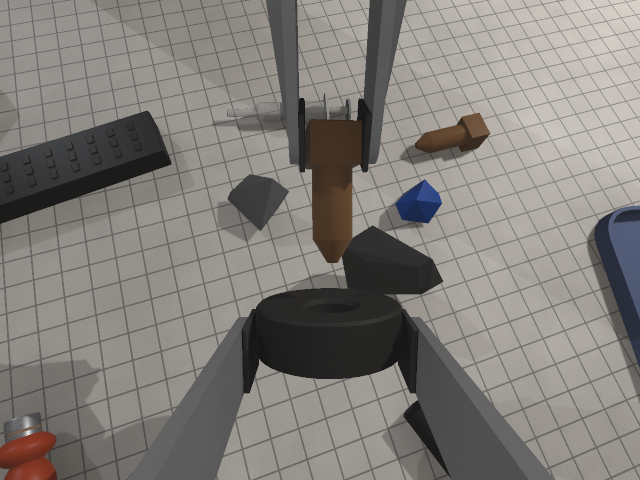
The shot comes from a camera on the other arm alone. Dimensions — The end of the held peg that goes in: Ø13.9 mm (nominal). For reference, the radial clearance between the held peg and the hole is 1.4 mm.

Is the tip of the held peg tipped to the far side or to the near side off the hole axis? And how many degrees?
0.0°
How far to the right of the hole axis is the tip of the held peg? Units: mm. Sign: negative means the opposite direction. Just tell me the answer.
+0.6
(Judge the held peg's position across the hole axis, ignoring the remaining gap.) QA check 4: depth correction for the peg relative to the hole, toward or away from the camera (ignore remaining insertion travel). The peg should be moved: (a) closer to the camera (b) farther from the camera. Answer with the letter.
a
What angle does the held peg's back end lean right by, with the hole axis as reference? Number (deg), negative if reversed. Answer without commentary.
0.0
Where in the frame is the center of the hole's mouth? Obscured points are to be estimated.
[330, 305]
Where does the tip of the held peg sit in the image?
[332, 262]
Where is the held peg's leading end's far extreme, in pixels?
[332, 261]
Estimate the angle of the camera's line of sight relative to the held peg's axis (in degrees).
82.2°
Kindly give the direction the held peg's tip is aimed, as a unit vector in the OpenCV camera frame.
[0.01, 1.00, 0.08]
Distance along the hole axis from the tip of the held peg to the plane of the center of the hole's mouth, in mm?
13.5 mm
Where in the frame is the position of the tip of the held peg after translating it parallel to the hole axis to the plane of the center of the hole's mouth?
[332, 300]
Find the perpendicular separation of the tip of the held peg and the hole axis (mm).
6.7 mm
